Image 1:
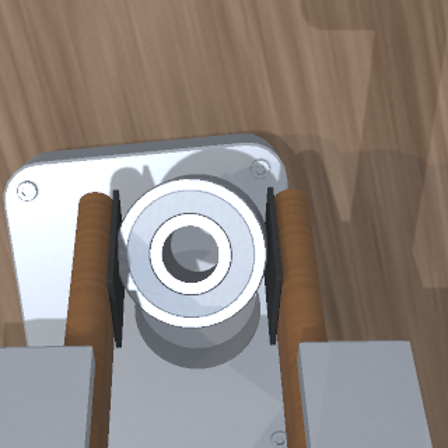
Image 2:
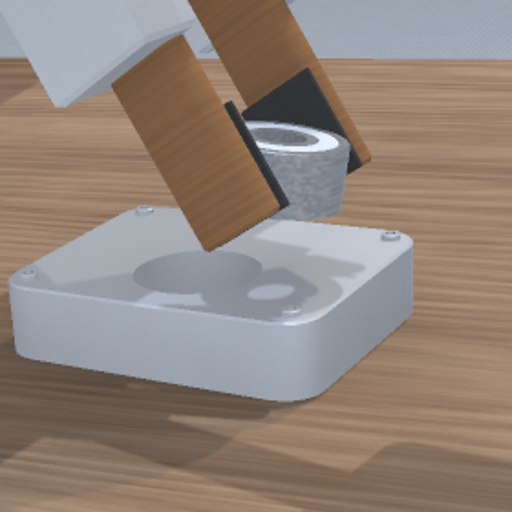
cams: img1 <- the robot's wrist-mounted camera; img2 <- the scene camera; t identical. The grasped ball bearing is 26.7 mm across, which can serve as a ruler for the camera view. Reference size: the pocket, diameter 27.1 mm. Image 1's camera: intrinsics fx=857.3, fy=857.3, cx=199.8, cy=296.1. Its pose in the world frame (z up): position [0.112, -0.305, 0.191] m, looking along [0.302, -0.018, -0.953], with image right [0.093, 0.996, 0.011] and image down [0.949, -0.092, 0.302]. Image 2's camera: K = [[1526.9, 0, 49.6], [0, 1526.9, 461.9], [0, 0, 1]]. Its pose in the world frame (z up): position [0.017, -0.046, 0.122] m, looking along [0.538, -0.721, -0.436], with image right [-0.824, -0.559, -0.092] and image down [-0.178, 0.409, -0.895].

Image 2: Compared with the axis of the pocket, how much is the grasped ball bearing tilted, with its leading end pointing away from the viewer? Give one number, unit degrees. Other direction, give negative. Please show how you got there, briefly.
Leading end at (272, 200)
10 mm back along its center line: (279, 150)
If it were straight, that would be at (271, 150)
The difference has a component of 0.3 px away from the viewer
At about 1.36 px/mm, that's 0.3 / 1.36 = 0.2 mm
Its rear end leans asin(0.2 / 10) = 1° that way, so its leading end points toward the viewer
Answer: -1

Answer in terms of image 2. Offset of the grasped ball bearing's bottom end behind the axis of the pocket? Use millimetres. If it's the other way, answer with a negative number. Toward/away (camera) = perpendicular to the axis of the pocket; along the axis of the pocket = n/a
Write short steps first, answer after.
Image 2: leading end at (272, 200), pocket at (197, 271)
Image 1: leading end at (197, 245), pocket at (197, 310)
Let g be the gap along the axis, d the offset away from image 2's camera, and s the offset to the right in image 2
s ≈ 15.7 mm
In image 2 it looks 12.8 mm out along the axis: 0.94 g + 0.33 d - 0.01 s = 12.8
In image 1 it looks 0.3 mm across the axis (right is positive): -0.84 d - 0.54 s = 0.3
Solving: g = 17.5 mm, d = -10.5 mm
Answer: -10.5

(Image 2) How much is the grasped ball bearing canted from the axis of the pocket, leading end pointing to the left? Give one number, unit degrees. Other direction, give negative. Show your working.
Leading end at (272, 200)
10 mm back along its center line: (279, 150)
If it were straight, that would be at (271, 150)
The difference has a component of 8.1 px to the right
At about 5.22 px/mm, that's 8.1 / 5.22 = 1.6 mm
Its rear end leans asin(1.6 / 10) = 9° that way, so its leading end points to the left
Answer: 9
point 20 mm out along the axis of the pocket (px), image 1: (198, 343)
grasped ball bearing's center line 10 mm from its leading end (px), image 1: (192, 252)
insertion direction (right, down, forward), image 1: [-0.01, -0.30, 0.95]
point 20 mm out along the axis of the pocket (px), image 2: (192, 177)
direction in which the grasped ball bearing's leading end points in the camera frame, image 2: [-0.07, 0.90, 0.43]
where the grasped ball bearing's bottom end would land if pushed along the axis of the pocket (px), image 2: (274, 284)
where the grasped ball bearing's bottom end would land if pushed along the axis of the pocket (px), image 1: (196, 224)

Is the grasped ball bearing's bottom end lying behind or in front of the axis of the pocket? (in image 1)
in front
